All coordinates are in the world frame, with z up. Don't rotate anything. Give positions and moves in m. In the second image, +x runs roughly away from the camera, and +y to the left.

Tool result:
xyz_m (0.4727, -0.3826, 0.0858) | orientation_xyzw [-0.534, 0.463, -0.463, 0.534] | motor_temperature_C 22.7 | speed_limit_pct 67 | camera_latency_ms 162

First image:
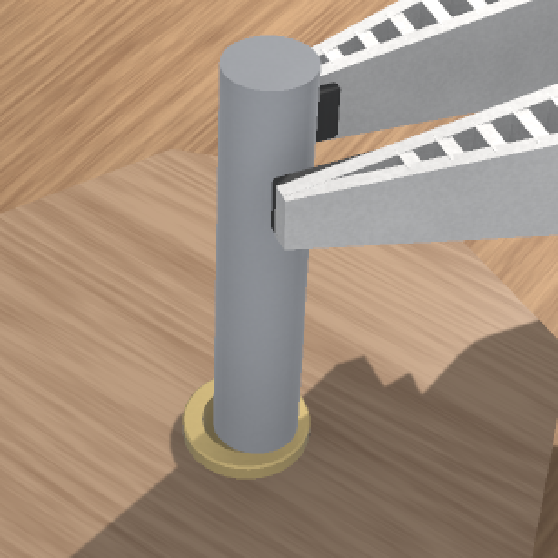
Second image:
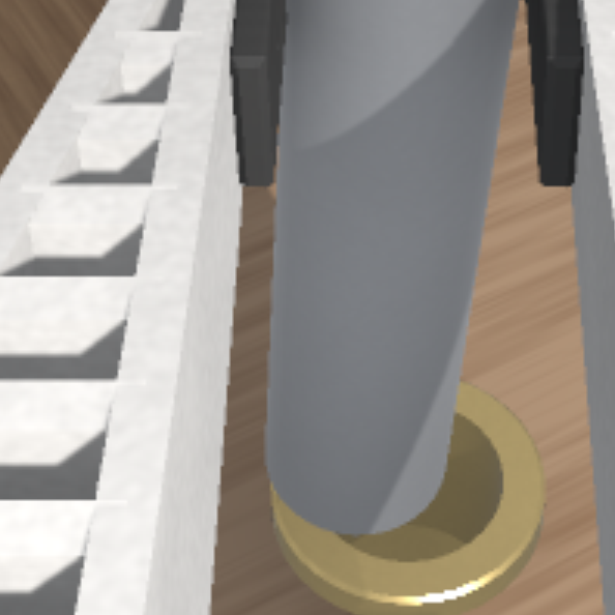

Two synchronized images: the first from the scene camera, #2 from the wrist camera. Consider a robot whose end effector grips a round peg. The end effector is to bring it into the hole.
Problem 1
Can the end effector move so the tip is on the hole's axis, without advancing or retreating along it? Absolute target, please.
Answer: (0.4733, -0.3870, 0.0858)
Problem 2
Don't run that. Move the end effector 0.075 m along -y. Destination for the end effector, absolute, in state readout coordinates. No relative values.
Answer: (0.4727, -0.4576, 0.0858)
